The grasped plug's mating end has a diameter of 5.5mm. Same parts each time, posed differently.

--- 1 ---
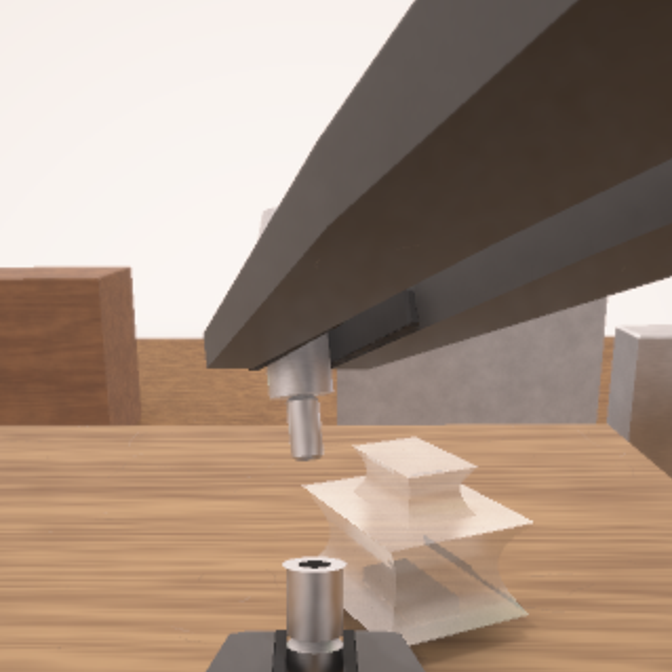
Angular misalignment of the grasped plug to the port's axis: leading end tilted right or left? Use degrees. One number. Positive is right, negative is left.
+5.6
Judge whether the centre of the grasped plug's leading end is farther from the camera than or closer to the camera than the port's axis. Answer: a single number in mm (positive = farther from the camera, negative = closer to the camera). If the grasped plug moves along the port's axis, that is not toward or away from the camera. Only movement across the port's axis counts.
-0.7
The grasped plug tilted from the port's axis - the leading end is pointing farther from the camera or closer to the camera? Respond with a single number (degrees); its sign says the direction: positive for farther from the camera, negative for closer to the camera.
-5.0
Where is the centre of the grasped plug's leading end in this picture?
(308, 460)
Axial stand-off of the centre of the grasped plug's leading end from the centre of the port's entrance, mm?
18.0 mm

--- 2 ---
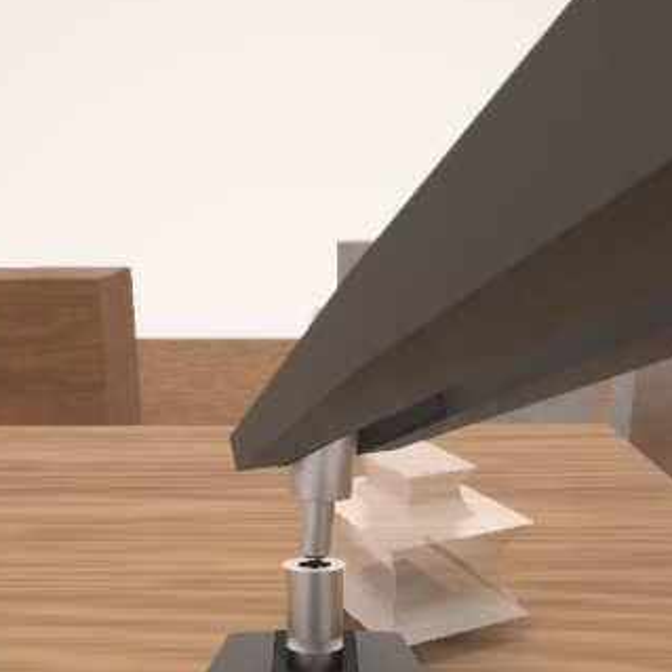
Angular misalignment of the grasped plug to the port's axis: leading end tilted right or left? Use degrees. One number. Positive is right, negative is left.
-5.3
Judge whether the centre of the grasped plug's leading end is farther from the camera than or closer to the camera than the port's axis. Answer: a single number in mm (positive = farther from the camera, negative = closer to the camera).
+0.1
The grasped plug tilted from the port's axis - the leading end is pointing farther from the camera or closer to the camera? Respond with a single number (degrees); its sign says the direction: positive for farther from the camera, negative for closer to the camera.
+3.0
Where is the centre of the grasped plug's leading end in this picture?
(314, 556)
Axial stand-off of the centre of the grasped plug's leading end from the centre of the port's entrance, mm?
1.4 mm

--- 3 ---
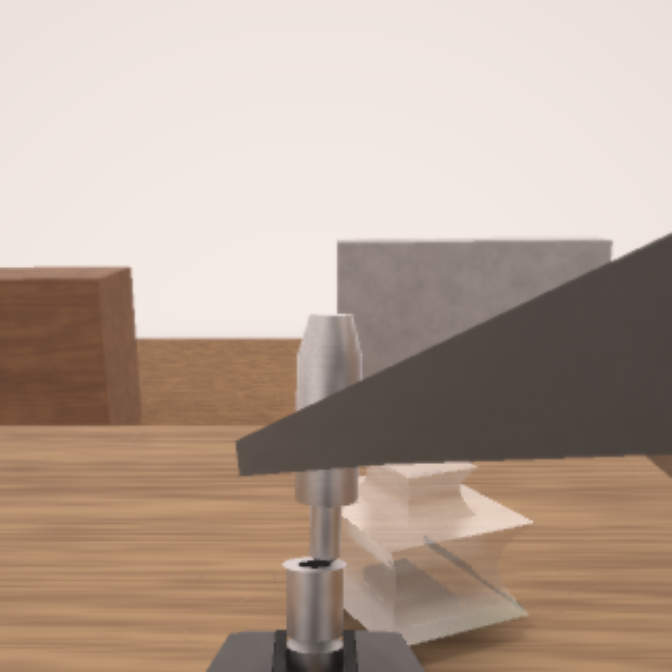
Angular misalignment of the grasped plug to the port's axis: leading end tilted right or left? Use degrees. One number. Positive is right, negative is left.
-1.6
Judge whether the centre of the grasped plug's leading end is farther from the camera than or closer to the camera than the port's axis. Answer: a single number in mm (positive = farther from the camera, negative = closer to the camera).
+2.4
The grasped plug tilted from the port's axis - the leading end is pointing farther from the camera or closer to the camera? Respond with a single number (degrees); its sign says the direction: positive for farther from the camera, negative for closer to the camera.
+6.6
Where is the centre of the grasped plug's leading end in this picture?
(324, 559)
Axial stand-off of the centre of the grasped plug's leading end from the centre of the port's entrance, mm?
0.4 mm

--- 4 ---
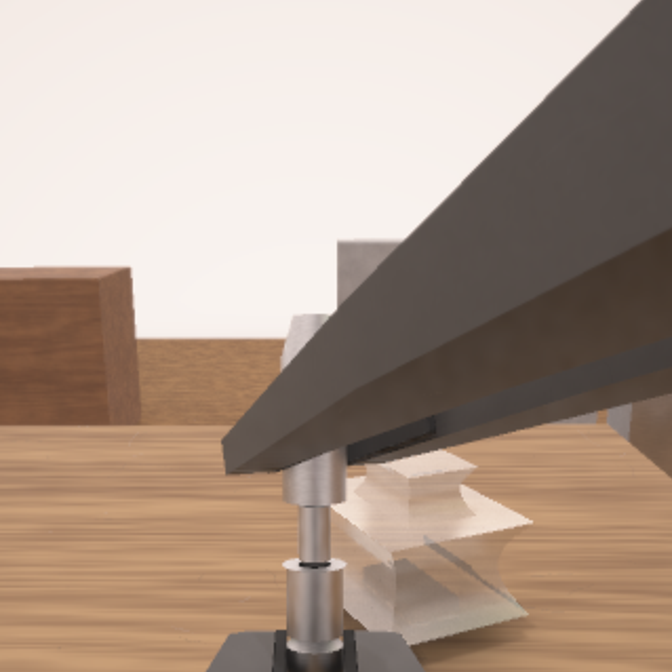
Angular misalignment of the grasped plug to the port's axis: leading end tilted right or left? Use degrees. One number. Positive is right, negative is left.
0.0
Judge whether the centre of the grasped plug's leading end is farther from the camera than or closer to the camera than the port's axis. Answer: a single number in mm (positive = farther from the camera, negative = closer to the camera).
0.0
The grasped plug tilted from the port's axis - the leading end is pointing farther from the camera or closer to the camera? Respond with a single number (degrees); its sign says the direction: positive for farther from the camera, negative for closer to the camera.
0.0
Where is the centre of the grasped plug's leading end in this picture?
(314, 563)
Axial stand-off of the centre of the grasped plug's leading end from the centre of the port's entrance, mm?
0.2 mm

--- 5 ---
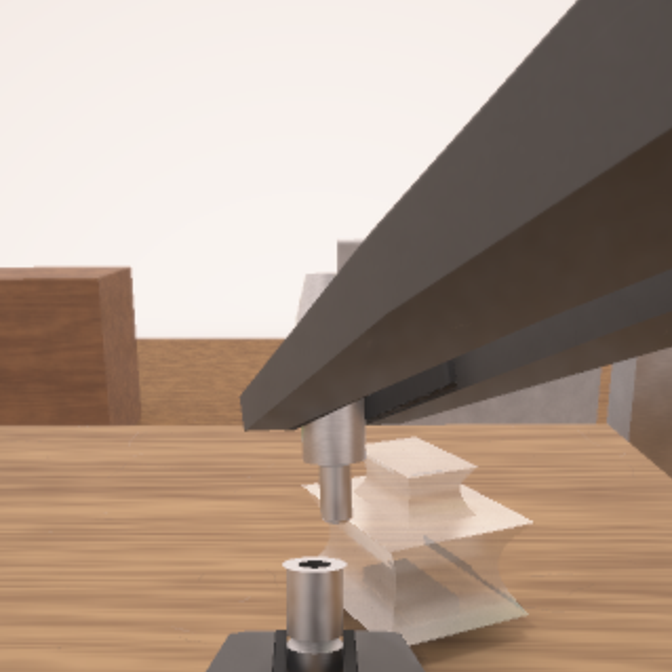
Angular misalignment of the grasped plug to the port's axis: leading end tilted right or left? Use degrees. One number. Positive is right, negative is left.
+2.2
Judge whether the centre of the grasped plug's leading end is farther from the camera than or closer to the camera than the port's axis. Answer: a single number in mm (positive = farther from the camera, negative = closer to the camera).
+2.2
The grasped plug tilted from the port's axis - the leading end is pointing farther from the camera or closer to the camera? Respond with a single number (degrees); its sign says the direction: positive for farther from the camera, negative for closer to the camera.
+4.7
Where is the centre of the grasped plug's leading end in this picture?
(336, 521)
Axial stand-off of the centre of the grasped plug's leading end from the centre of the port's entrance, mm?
7.1 mm

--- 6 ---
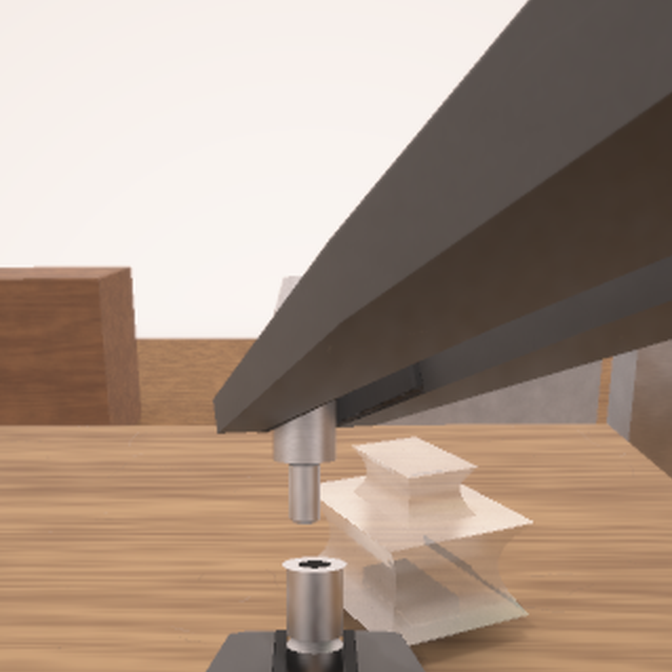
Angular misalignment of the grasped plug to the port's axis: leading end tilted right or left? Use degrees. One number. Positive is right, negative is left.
0.0
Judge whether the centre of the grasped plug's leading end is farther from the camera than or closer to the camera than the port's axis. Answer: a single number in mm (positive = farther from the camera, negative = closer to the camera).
+3.4
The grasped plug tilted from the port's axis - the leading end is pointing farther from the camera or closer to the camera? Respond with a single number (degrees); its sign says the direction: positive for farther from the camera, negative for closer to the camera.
0.0
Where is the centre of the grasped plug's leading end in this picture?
(304, 522)
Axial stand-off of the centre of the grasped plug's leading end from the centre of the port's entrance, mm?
6.7 mm

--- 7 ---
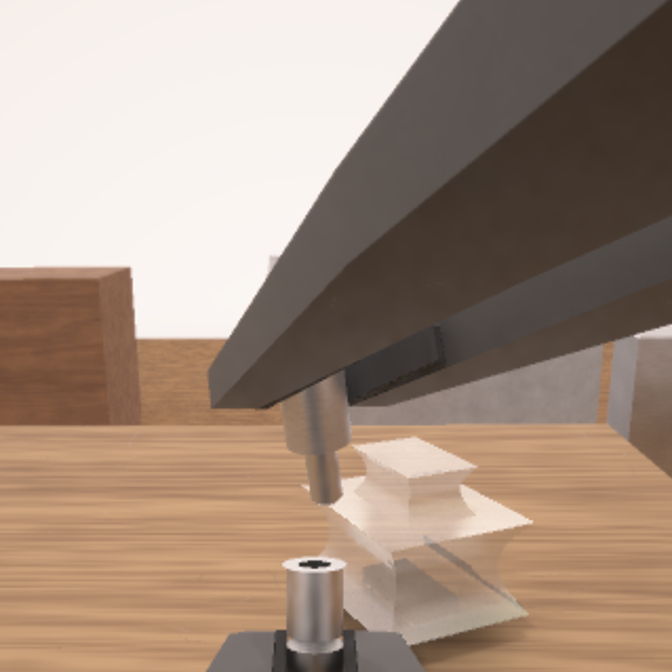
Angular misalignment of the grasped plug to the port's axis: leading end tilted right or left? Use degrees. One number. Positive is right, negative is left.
+7.0
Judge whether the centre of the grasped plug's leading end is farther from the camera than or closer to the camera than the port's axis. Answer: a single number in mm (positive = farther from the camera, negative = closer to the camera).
-1.1
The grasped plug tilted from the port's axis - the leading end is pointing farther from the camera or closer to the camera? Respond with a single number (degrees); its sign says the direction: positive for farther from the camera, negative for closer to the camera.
+18.2
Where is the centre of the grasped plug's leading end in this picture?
(327, 500)
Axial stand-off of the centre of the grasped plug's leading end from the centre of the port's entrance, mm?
11.3 mm

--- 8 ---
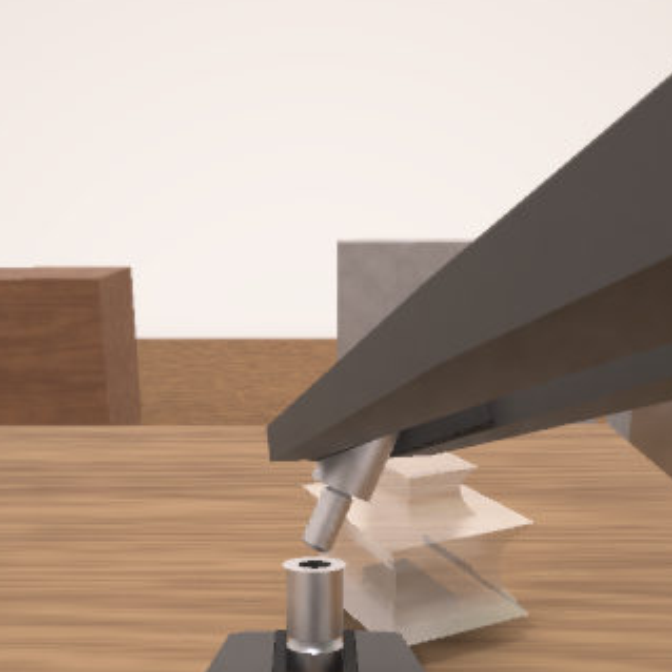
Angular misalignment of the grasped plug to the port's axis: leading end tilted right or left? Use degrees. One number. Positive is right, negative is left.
-23.6
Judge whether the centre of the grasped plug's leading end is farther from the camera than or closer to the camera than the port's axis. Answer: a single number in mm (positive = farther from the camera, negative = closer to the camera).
0.0
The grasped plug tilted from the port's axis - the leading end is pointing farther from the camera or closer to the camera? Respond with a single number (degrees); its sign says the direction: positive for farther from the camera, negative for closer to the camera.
-5.6
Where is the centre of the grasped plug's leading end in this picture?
(314, 548)
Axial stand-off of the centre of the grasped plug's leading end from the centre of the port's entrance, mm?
2.8 mm
